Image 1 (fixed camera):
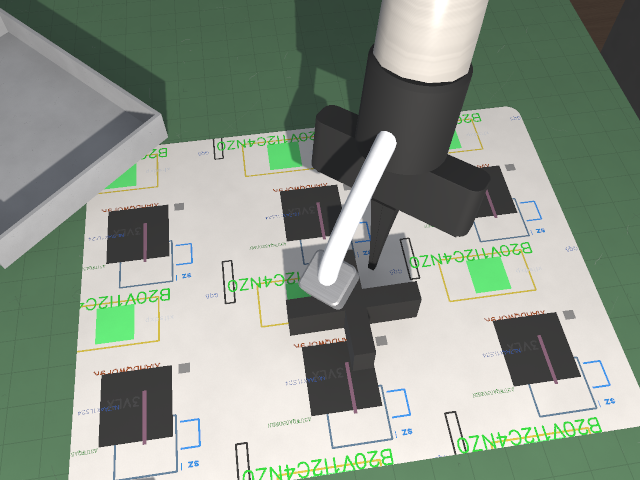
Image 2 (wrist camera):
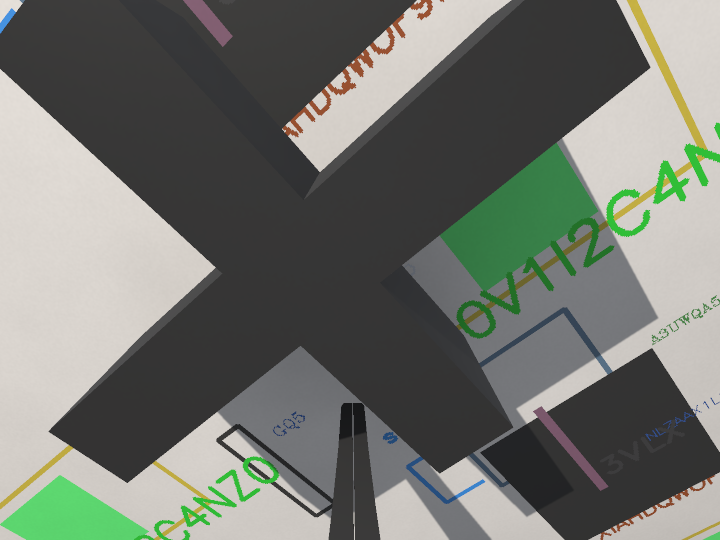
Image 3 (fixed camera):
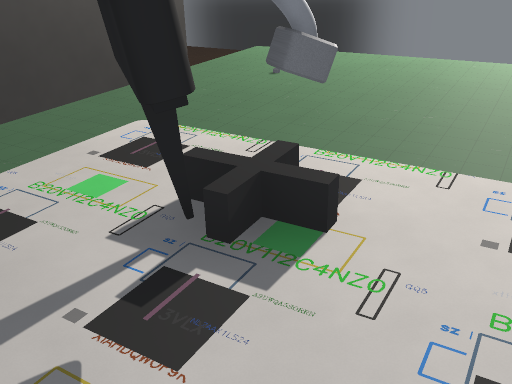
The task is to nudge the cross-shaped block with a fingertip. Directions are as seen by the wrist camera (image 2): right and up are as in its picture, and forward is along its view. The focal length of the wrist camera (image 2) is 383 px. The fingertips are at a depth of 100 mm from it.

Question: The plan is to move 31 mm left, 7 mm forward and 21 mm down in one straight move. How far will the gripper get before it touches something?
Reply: All the way

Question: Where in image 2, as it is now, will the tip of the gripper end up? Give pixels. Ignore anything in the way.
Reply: (242, 476)

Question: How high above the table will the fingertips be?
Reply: 7 mm

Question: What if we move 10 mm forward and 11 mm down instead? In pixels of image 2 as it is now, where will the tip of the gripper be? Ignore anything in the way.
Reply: (353, 434)
